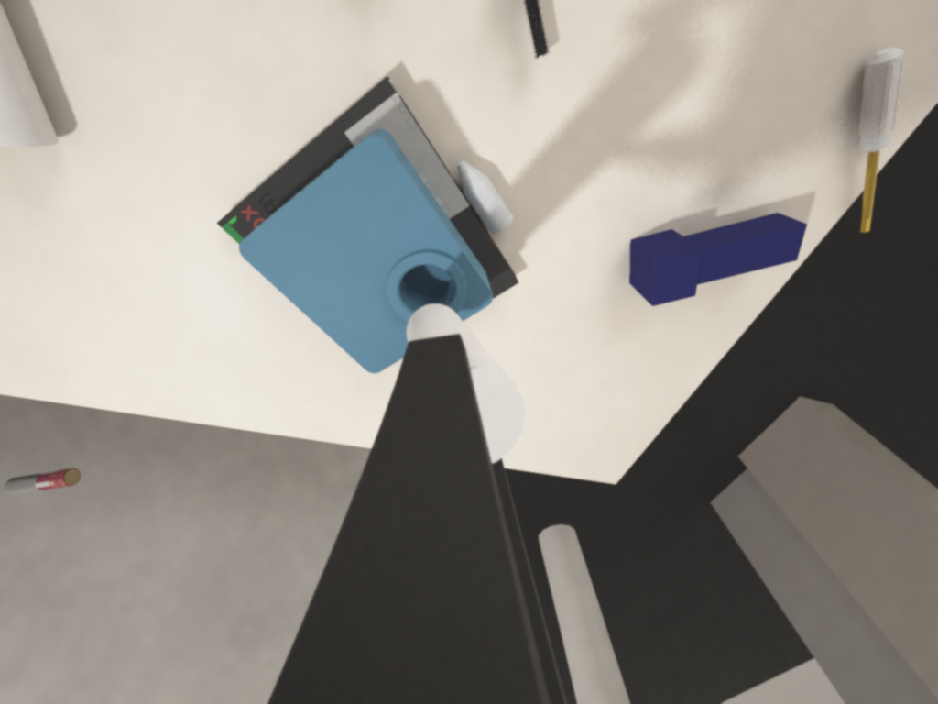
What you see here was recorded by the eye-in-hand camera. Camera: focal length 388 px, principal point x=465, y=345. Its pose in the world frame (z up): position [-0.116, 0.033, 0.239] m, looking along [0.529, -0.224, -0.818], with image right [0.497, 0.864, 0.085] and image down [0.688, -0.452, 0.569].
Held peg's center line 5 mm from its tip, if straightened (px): x=435, y=336
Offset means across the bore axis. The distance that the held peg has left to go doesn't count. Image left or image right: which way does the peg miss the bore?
Image right
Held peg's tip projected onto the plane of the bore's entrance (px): x=434, y=309
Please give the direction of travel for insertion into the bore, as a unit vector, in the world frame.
[0.00, 0.00, -1.00]
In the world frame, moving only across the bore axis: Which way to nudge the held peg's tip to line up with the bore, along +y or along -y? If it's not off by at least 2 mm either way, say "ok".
+y
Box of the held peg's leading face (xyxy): [406, 303, 462, 358]
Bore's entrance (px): x=427, y=291
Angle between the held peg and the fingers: 39°
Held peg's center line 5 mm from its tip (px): x=435, y=333
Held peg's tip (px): x=434, y=331
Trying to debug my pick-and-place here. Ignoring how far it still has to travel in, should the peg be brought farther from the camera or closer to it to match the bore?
Closer
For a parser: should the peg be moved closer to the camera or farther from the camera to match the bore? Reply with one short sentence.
It should be moved closer to the camera.
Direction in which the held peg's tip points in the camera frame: [-0.16, -0.25, 0.95]
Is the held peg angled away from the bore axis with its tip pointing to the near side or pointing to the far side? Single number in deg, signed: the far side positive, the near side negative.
20
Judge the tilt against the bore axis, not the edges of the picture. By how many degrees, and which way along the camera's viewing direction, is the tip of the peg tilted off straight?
20° away from the camera
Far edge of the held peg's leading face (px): x=436, y=358
